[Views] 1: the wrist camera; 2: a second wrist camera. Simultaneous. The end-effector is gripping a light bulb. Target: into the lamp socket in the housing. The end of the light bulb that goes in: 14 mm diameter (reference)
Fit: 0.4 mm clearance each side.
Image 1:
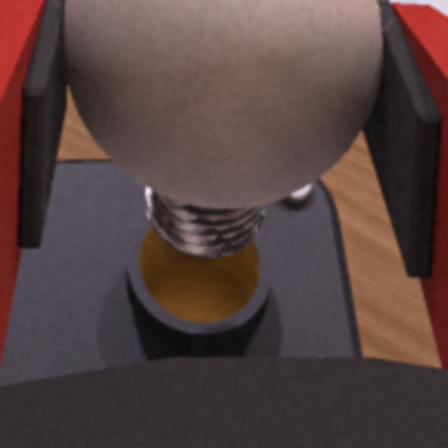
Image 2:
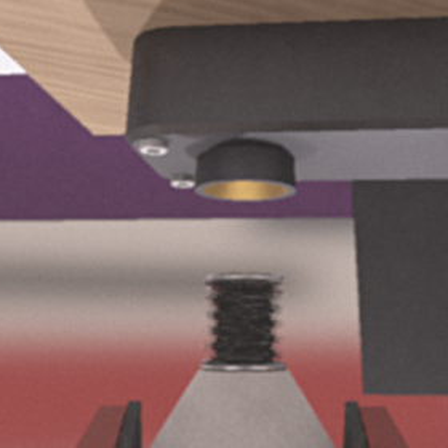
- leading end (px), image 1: x=205, y=204
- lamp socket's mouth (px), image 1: x=199, y=262
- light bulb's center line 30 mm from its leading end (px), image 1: x=218, y=53
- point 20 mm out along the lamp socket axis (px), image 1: x=207, y=176
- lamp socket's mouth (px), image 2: x=245, y=191
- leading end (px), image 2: x=244, y=276
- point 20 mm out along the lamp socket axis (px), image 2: x=244, y=314
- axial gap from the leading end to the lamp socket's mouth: 14.2 mm
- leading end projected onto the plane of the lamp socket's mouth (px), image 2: x=245, y=190
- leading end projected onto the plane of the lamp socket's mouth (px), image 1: x=199, y=263
